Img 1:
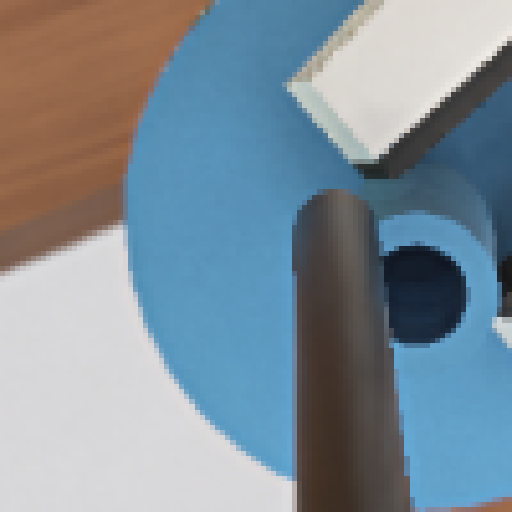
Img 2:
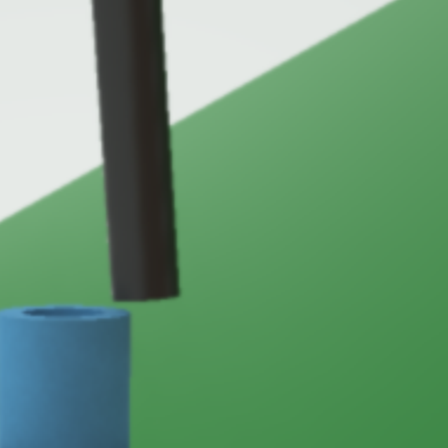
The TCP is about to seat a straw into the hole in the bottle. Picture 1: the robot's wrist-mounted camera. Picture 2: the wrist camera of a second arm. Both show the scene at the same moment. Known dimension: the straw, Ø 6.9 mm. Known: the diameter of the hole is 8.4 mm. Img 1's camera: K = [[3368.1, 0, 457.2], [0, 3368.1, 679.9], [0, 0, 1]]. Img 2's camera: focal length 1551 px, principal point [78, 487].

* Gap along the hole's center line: 1.3 mm
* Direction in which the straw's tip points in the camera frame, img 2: [0.07, 0.98, 0.21]
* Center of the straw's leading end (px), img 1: [335, 231]
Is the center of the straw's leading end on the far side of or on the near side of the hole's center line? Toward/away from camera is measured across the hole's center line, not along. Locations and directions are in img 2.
Far side
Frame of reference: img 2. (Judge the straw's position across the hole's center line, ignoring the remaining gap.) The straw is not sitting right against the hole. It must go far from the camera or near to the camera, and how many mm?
Near to the camera, by 1.5 mm.
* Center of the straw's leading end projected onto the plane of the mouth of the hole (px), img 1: [336, 229]
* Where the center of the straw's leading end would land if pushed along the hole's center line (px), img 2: [145, 310]
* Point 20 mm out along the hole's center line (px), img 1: [415, 341]
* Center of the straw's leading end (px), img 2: [146, 298]
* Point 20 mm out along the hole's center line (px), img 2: [63, 106]
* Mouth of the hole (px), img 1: [416, 295]
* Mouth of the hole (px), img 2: [63, 312]
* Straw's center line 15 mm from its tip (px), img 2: [136, 145]
